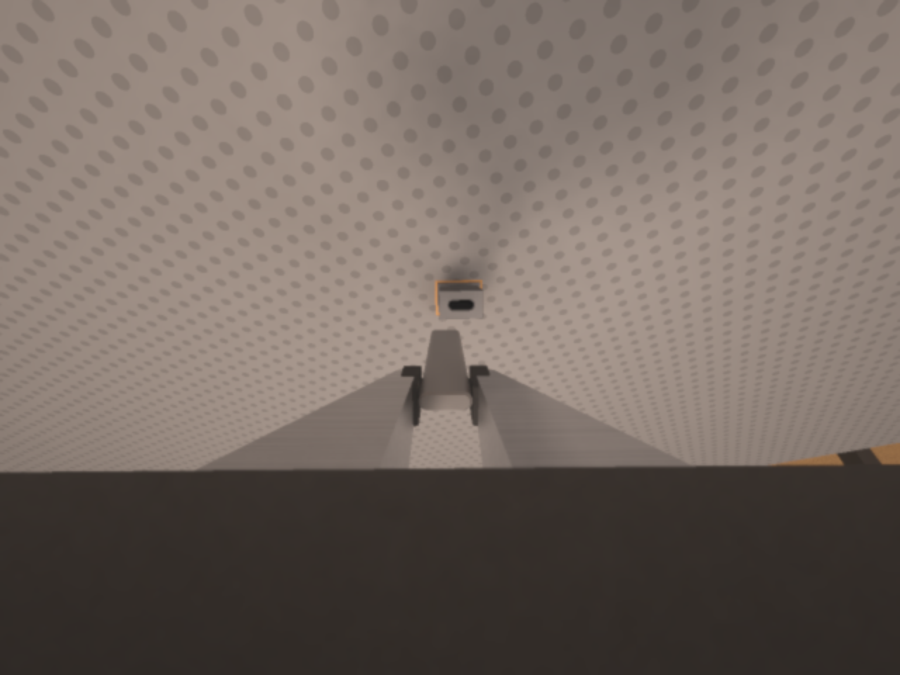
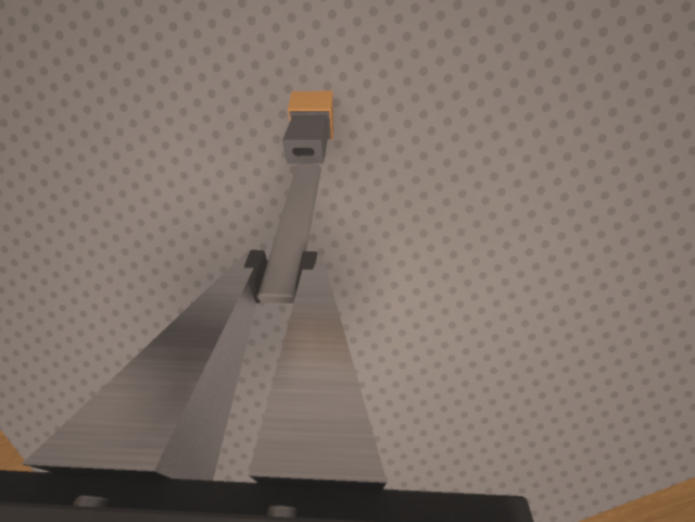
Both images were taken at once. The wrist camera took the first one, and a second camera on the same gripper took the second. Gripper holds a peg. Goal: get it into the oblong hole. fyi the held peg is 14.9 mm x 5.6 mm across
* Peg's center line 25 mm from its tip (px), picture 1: [445, 345]
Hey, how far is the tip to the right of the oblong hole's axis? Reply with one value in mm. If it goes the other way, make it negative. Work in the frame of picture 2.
+5.6
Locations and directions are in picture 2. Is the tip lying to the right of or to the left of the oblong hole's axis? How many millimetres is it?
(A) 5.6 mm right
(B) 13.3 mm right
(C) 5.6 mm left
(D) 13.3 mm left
A
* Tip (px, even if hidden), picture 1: [445, 334]
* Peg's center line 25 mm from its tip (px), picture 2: [302, 193]
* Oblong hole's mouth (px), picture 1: [461, 305]
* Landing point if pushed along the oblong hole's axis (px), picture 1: [445, 322]
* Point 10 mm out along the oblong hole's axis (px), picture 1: [462, 307]
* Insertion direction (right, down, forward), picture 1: [-0.01, -0.21, 0.98]
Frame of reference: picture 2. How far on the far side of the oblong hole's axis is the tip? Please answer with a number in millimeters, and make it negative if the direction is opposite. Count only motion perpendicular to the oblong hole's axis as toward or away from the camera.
-13.1
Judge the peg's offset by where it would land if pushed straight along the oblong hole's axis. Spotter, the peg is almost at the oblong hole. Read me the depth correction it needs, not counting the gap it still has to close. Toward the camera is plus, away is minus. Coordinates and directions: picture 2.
-13.1 mm
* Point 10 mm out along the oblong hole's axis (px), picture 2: [301, 160]
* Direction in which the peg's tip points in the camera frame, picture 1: [-0.01, -0.21, 0.98]
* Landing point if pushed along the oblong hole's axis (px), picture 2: [315, 137]
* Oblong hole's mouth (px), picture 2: [303, 152]
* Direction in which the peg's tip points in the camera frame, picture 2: [0.04, -0.74, 0.67]
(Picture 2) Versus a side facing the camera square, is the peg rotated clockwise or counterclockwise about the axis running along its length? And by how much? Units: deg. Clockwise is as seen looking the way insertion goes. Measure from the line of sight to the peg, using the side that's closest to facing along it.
17.7° counterclockwise
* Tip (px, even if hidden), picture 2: [308, 167]
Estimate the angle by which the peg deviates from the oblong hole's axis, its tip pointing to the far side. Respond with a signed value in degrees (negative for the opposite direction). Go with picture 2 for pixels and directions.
0.0
